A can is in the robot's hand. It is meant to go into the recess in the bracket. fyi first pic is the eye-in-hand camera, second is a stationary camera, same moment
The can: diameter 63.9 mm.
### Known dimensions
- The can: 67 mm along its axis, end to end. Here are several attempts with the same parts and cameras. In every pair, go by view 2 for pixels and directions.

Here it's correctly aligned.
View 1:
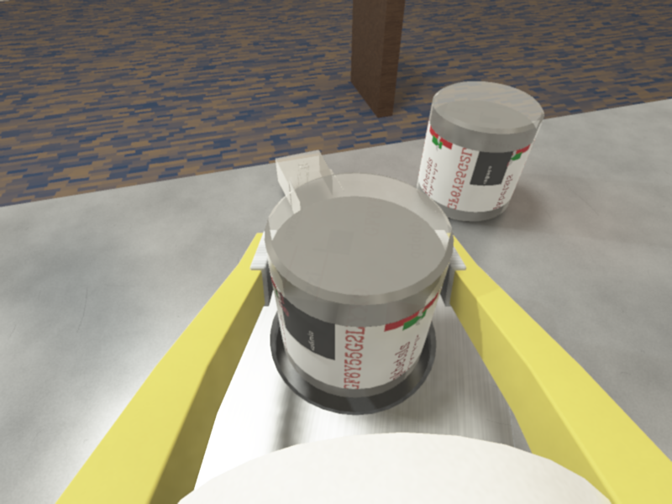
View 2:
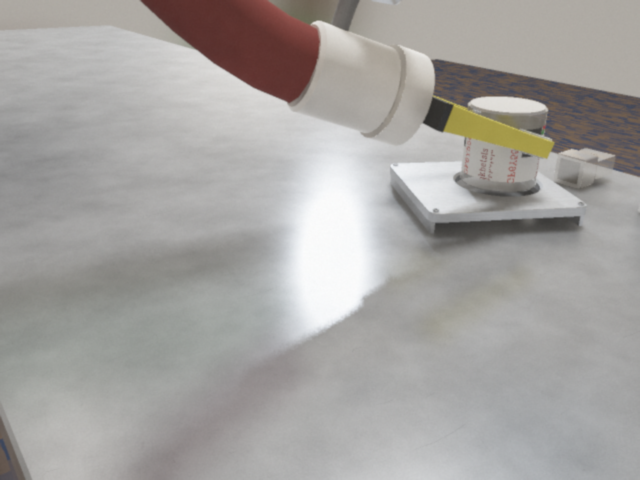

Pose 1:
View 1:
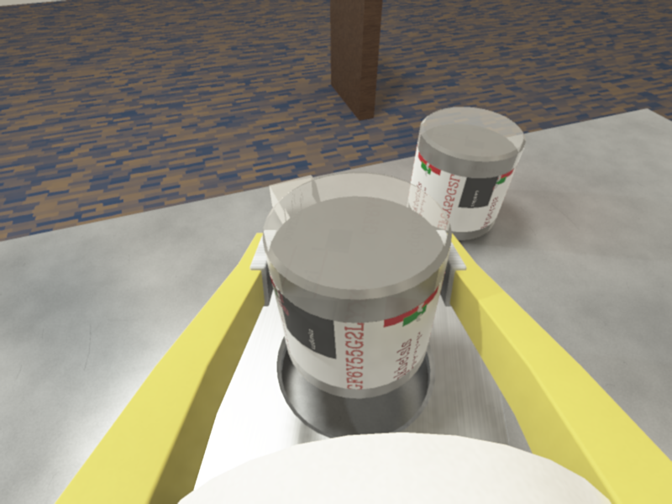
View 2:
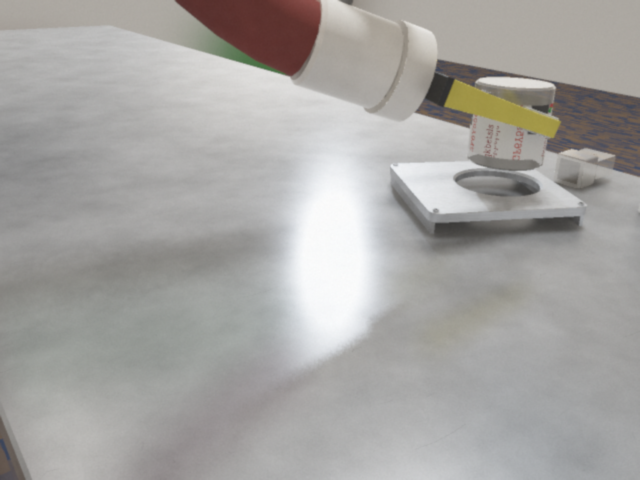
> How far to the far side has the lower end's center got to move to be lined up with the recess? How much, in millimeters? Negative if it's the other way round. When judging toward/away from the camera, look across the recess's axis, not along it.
-2
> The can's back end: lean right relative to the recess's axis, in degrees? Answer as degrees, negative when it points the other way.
0
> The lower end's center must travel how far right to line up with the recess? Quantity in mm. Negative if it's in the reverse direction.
-3
